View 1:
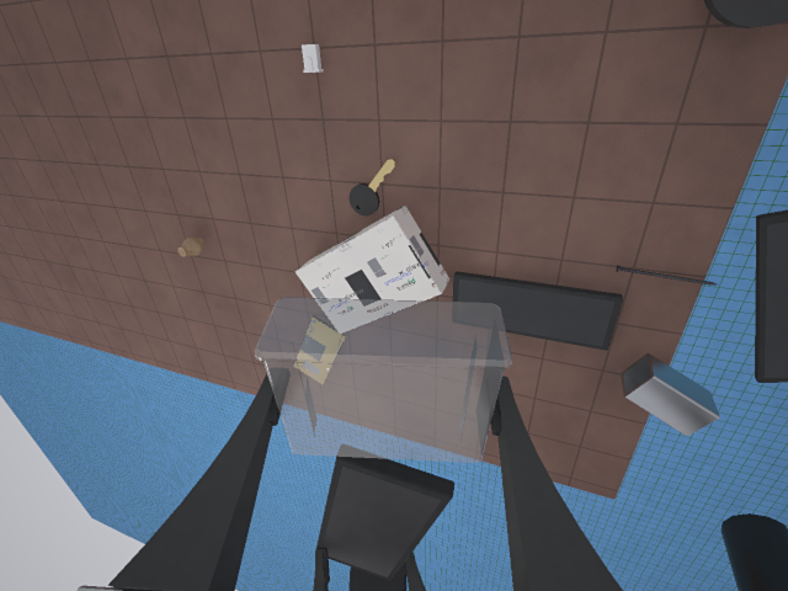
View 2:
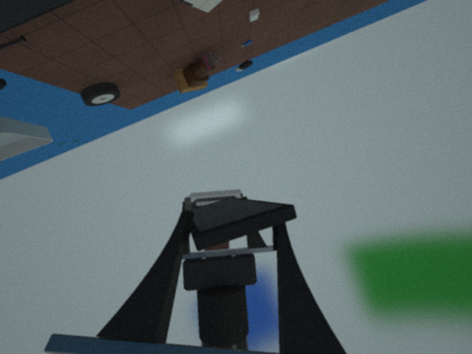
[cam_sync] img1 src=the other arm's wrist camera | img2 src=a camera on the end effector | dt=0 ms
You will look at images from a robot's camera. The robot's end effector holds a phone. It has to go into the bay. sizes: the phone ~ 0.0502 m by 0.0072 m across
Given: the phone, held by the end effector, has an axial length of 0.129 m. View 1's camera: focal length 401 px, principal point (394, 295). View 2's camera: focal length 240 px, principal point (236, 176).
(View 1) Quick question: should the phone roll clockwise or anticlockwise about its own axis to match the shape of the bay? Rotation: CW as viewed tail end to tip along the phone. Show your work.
Across its tip, its midline runs from (340, 450) to (452, 488)
Matched to the bay, that would run from (337, 460) to (453, 478)
So it's rolled about 10° anticlockwise
Answer: clockwise
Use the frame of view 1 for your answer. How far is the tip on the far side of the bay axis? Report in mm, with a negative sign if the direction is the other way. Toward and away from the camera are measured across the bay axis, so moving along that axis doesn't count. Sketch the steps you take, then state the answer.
Tip at (396, 469), bay at (387, 429)
Gap along the axis ≈ 31.4 mm
Pushed straight in, it lands at (395, 425)
Its miss has a component of 3.8 px further from the camera
Scale that way ≈ 2.44 px/mm
Offset = 3.8 / 2.44 = 1.6 mm
Answer: 1.6
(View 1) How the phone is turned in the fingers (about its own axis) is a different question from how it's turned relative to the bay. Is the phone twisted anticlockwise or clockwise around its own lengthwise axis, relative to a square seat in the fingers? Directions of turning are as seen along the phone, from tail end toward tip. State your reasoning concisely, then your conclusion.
Across its tip, its midline runs from (340, 450) to (452, 488)
Square in the fingers, that would run from (336, 468) to (452, 470)
So it's rolled about 18° anticlockwise
Answer: anticlockwise
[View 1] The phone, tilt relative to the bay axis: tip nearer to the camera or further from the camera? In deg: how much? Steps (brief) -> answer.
Tip at (396, 469)
50 mm back along its center line: (375, 514)
If it were straight, that would be at (396, 521)
The difference has a component of 6.6 px further from the camera
At about 2.15 px/mm, that's 6.6 / 2.15 = 3.1 mm
Its tail end leans asin(3.1 / 50) = 4° that way, so its tip points nearer to the camera
Answer: 4° nearer
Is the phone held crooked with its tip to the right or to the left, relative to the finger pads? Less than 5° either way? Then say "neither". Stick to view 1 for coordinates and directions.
right
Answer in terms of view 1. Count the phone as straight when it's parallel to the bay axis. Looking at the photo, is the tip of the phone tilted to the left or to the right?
To the right.
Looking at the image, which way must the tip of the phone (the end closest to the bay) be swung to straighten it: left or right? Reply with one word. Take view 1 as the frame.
left
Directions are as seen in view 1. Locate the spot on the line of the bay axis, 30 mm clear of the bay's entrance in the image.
(389, 471)
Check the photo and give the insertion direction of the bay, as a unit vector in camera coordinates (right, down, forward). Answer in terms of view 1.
[-0.01, -0.78, -0.63]
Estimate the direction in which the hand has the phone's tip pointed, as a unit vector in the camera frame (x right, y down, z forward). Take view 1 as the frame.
[0.20, -0.73, -0.66]
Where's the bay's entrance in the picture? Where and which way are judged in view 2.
(214, 205)
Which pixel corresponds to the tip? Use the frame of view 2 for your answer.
(209, 207)
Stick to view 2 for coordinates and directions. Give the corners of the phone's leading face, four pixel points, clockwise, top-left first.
(184, 211), (232, 197), (233, 203), (185, 217)
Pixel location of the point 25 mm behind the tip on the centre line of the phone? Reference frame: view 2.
(213, 209)
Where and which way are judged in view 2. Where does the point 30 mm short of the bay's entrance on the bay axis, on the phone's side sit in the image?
(212, 208)
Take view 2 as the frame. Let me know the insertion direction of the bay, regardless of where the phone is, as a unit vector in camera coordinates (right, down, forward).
[-0.04, -0.01, 1.00]
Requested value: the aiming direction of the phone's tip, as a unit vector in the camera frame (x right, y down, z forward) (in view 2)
[-0.24, 0.05, 0.97]
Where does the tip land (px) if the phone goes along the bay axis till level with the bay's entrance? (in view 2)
(211, 203)
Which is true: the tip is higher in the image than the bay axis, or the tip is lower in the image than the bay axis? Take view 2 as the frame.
higher
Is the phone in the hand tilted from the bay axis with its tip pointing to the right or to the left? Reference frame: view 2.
left
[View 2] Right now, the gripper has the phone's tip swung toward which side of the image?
Left
